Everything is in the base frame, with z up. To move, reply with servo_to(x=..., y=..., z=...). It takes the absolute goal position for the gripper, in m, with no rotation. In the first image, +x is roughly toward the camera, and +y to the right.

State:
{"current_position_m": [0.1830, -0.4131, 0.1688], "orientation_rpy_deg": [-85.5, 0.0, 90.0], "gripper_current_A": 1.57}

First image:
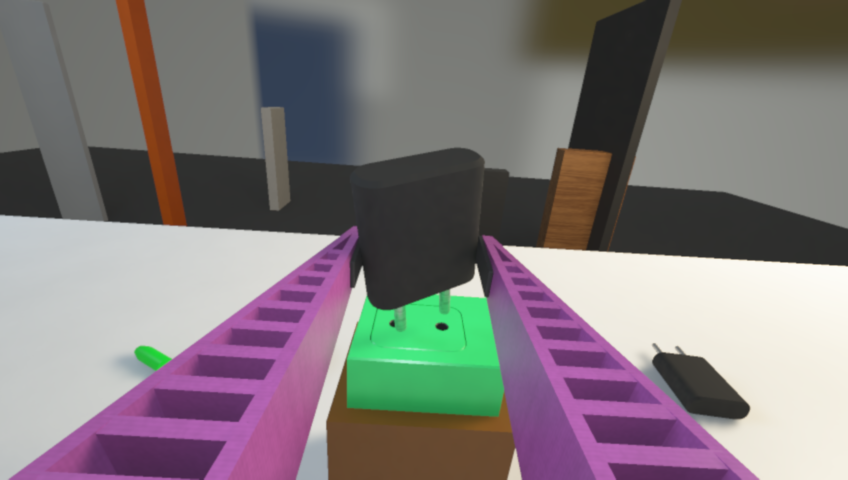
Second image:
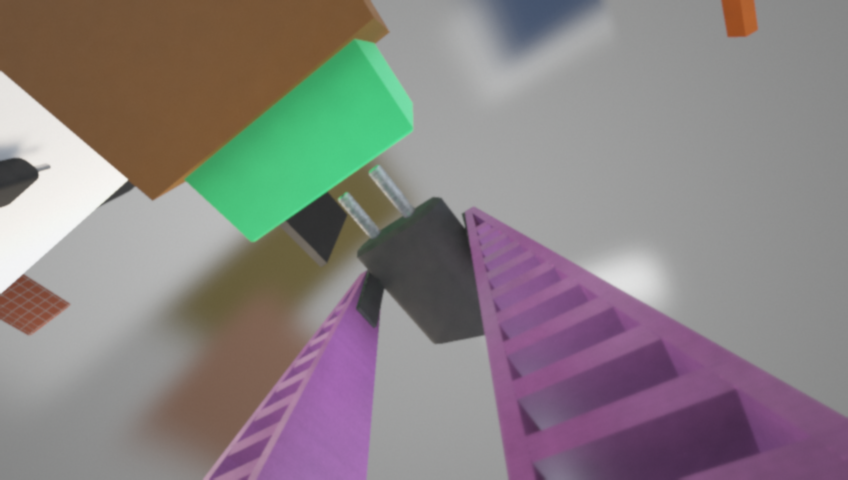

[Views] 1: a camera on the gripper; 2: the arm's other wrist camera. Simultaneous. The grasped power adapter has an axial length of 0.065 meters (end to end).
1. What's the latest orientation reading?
[-85.5, 0.0, 90.0]
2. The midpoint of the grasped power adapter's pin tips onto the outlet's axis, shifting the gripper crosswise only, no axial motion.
servo_to(x=0.1785, y=-0.4145, z=0.1688)
